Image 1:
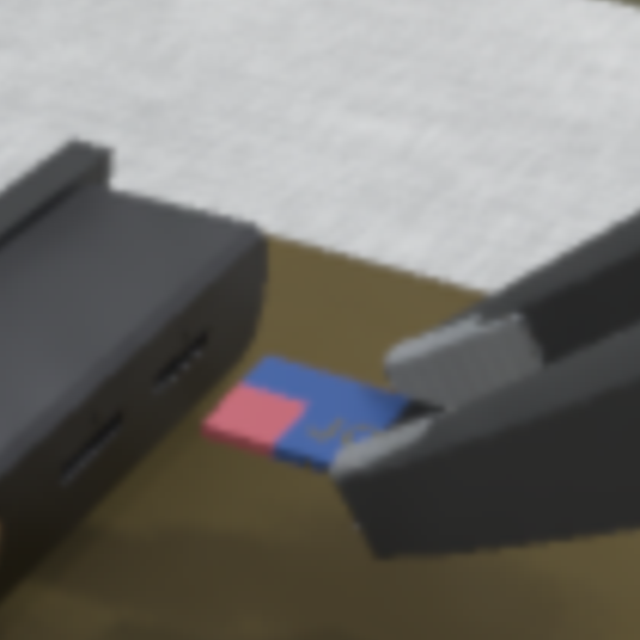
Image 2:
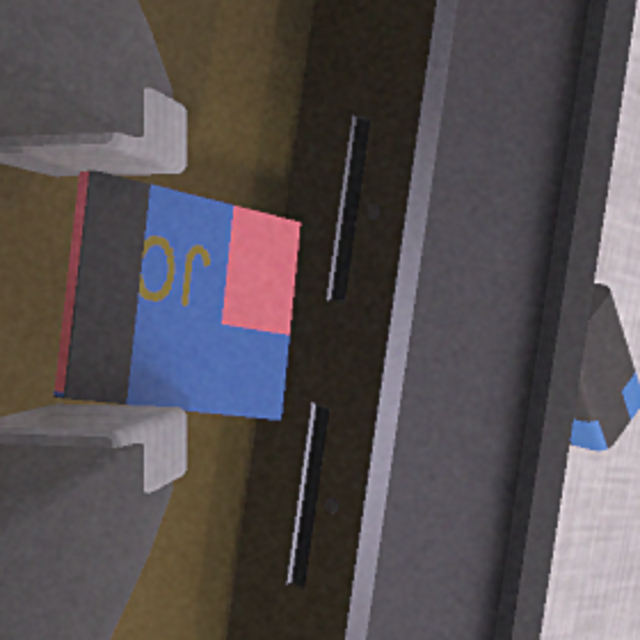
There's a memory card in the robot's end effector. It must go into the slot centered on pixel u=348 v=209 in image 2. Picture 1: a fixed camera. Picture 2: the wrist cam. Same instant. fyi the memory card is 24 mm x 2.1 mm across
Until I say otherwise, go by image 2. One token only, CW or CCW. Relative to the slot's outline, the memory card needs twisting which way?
CW

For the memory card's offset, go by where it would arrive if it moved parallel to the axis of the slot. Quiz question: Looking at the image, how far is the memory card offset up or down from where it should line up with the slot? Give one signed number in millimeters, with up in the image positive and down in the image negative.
-15 mm

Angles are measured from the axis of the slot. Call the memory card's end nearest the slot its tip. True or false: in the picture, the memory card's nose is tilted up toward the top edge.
False

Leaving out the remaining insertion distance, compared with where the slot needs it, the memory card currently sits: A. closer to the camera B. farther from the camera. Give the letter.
A

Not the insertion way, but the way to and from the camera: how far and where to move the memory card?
7 mm farther from the camera
